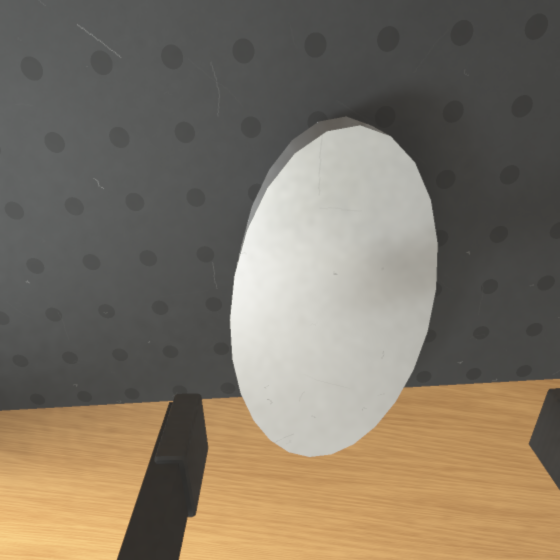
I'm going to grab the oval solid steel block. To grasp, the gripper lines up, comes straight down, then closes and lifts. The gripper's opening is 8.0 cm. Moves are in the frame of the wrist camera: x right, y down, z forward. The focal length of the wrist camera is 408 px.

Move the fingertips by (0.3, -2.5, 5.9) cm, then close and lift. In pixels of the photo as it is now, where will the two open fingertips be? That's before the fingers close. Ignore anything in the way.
(242, 304) and (448, 300)

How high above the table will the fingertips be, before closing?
1.5 cm

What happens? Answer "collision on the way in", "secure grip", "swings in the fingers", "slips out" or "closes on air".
collision on the way in
